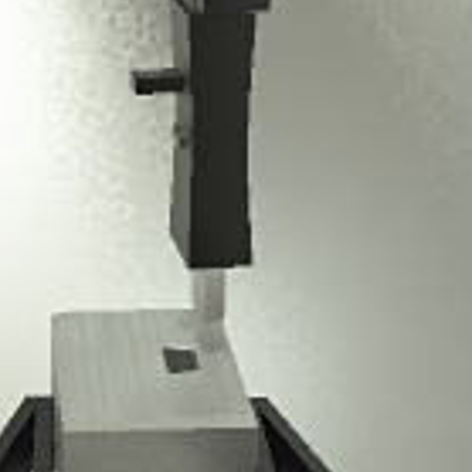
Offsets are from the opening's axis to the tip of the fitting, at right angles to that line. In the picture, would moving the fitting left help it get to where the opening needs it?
Yes

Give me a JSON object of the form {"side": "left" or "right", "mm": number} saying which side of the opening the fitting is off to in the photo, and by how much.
{"side": "right", "mm": 3}

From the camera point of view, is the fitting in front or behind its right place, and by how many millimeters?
Behind, 8 mm
